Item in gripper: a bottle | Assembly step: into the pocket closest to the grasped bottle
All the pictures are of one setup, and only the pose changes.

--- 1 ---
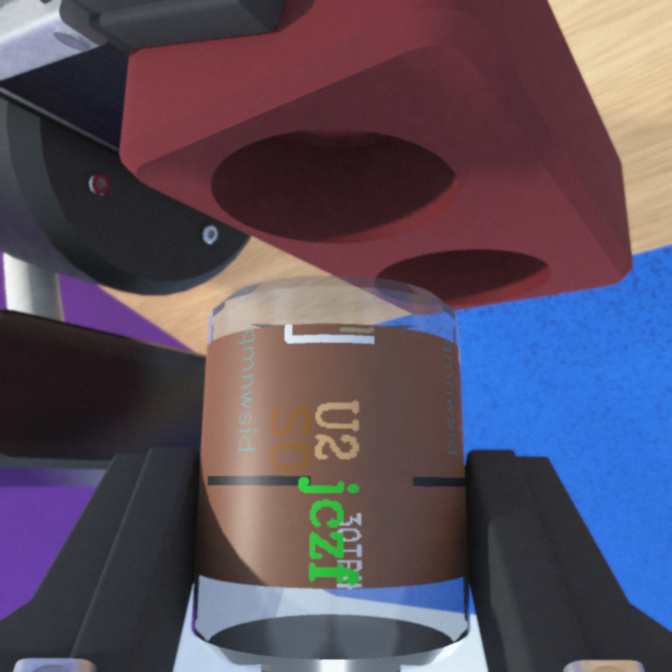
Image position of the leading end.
[333, 310]

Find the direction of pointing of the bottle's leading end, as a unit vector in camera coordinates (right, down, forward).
[0.01, -0.97, 0.24]

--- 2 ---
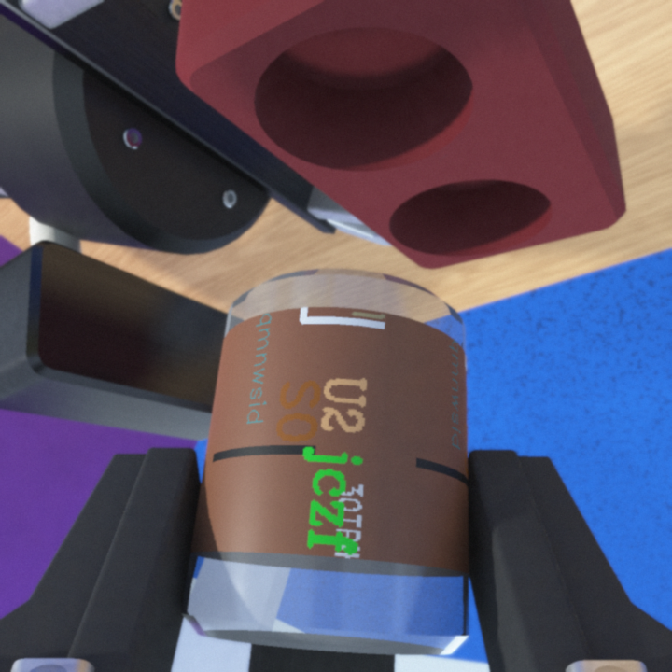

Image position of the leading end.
[346, 319]

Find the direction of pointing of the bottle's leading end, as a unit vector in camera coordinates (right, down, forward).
[0.07, -0.92, 0.39]

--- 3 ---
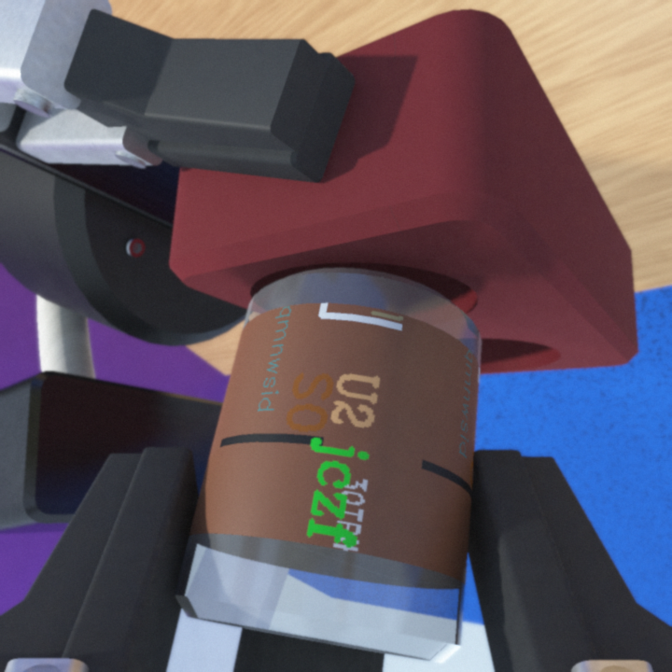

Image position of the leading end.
[364, 324]

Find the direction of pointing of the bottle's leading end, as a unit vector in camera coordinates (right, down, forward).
[0.16, -0.89, 0.43]

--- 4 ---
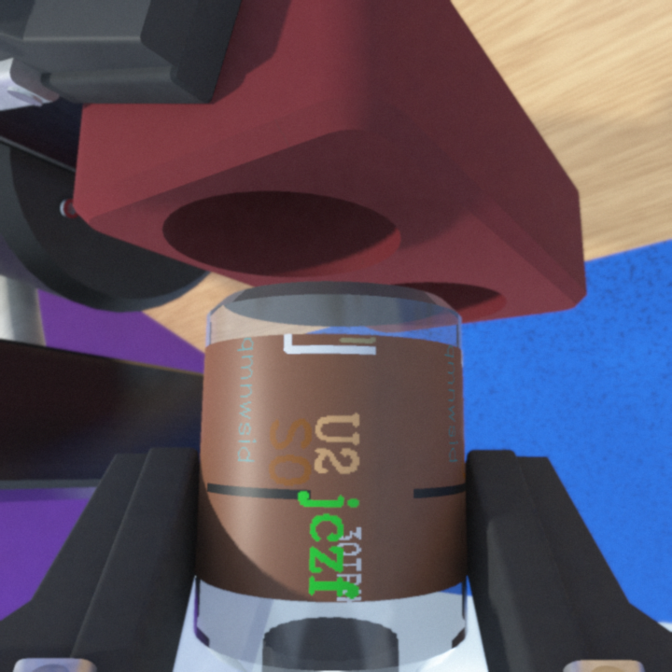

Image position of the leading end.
[334, 307]

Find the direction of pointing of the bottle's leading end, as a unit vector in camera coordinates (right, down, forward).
[0.01, -0.99, 0.16]

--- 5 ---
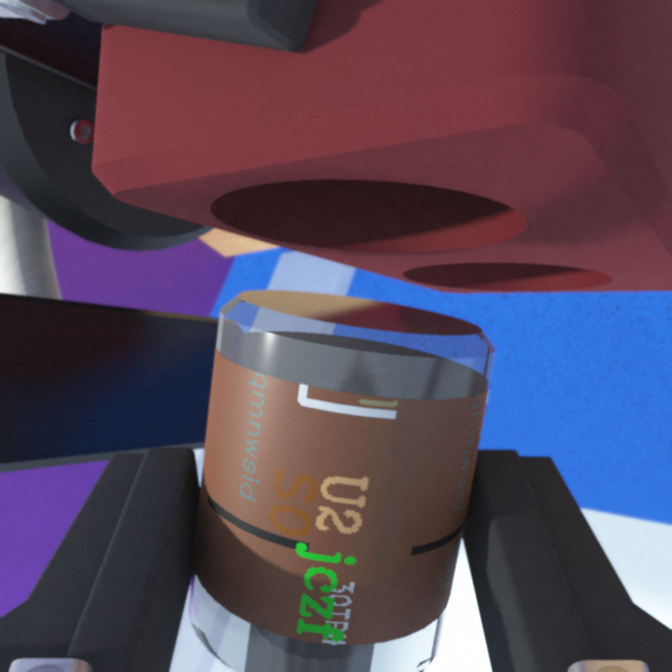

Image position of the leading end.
[360, 309]

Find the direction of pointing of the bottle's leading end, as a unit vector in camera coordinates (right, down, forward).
[0.14, -0.98, -0.16]

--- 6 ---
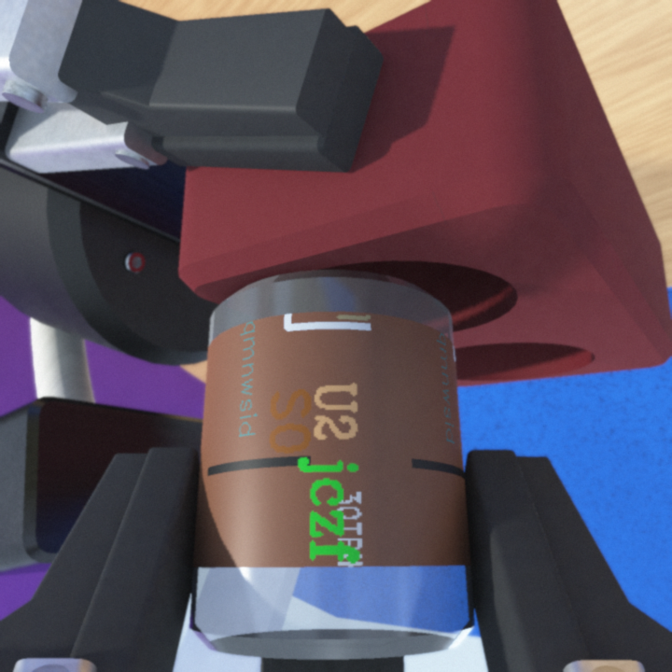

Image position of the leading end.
[331, 316]

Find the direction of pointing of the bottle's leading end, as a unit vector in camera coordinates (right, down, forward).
[-0.01, -0.94, 0.35]

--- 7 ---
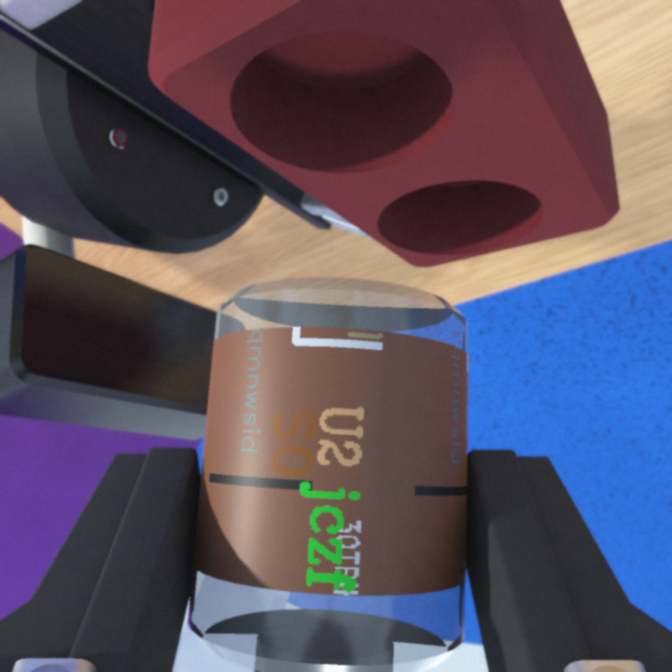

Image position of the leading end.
[343, 309]

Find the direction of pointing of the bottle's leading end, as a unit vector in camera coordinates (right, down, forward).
[0.05, -0.98, 0.20]
